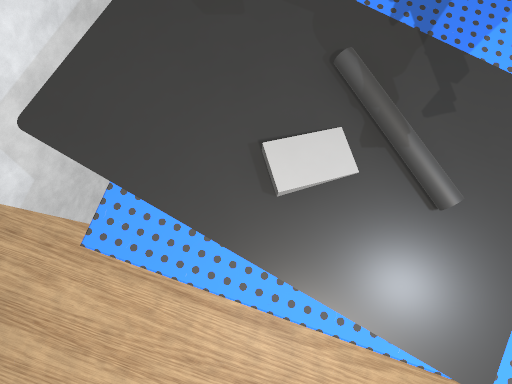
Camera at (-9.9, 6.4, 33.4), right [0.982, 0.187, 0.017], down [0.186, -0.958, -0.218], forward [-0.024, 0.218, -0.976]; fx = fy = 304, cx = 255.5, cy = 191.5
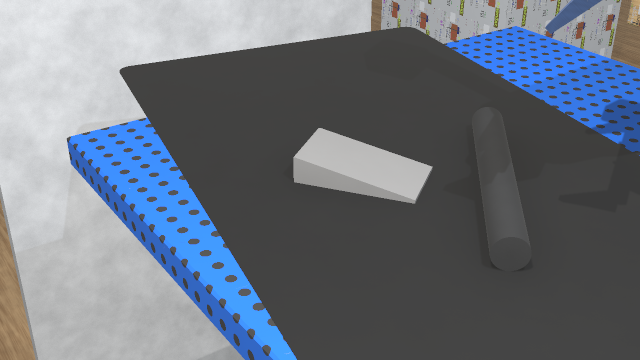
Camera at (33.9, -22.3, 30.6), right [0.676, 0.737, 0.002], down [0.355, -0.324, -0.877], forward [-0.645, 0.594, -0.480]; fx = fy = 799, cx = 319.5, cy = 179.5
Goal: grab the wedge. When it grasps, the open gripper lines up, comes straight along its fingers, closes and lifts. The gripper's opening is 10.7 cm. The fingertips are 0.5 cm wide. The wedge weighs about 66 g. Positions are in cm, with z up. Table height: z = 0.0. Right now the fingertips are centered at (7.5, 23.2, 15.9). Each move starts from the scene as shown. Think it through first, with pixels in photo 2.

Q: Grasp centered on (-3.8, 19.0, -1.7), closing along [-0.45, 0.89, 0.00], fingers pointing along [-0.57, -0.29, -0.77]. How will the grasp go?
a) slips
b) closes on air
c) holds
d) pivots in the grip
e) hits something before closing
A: Open fingertips: (359, 233) and (398, 170)
Their height above the table: -1.7 cm
Way in: a finger hits the table at (419, 153).
Answer: e

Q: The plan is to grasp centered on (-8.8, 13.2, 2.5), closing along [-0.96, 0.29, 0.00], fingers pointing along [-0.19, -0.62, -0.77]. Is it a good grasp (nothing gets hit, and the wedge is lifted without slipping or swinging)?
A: Open fingertips: (258, 128) and (313, 185)
Their height above the table: 2.5 cm
Way in: clear.
Between the pads: nothing. They close 0.5 cm to the side of it.
Answer: No

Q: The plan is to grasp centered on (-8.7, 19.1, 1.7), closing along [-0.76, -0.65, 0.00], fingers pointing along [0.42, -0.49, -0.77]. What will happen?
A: Open fingertips: (275, 138) and (404, 144)
Their height above the table: 1.7 cm
Way in: clear.
The fingers overlap it by 0.8 cm from their tips.
They meet a corner or a slope.
That's too steep for friction to hold.
Answer: It slips out of the fingers as they lift.
